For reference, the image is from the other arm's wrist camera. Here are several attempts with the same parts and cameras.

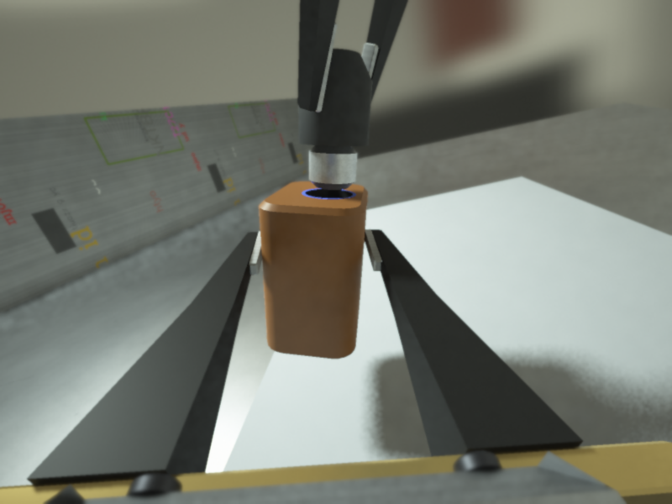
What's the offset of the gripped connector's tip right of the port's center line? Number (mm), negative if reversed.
+1.0
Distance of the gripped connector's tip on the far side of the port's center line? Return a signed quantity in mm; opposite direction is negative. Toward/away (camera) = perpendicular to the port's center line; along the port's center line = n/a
+1.5
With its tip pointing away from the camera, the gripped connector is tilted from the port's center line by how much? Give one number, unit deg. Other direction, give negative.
0
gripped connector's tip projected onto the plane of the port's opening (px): (332, 192)
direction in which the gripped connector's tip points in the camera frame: [-0.03, 0.93, 0.38]

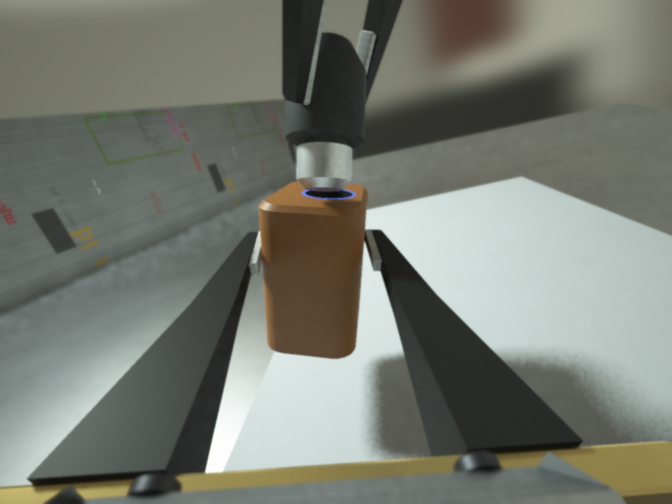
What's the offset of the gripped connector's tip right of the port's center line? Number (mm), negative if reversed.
-1.7
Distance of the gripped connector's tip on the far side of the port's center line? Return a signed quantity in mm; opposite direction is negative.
-14.7
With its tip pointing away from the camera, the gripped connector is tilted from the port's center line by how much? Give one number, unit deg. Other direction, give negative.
-17
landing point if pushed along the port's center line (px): (323, 203)
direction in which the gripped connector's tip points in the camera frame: [-0.03, 1.00, 0.10]
